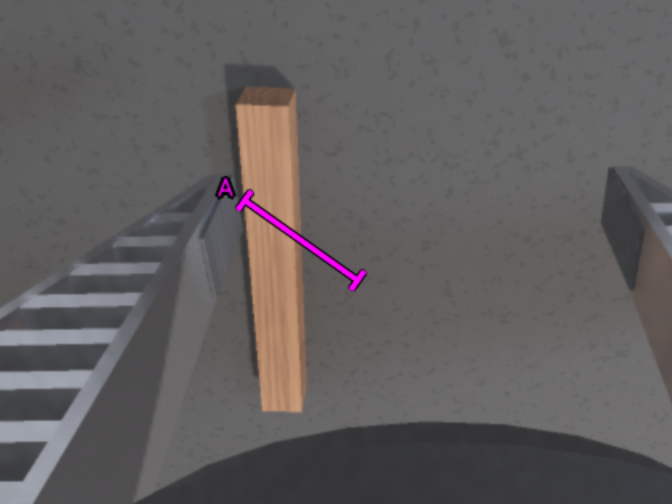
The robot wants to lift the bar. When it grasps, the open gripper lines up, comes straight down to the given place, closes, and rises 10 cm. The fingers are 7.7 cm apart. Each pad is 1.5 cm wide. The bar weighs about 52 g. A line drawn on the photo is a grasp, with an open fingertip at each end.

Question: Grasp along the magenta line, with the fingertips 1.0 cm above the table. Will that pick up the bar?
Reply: No
